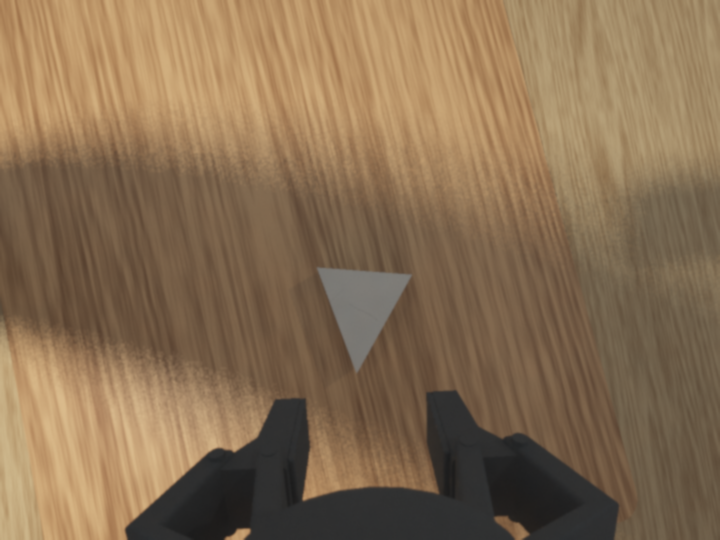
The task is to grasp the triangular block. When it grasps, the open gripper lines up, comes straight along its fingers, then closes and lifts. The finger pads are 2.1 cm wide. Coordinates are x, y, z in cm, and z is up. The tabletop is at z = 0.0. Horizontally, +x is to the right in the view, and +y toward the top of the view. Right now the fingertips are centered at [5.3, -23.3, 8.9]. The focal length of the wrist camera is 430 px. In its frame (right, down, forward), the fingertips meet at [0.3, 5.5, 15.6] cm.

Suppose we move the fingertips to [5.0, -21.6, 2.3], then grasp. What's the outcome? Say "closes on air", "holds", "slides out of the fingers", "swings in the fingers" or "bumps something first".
slides out of the fingers

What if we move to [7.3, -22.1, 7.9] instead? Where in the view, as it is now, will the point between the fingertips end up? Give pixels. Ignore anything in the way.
[417, 379]

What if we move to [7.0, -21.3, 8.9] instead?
[412, 362]
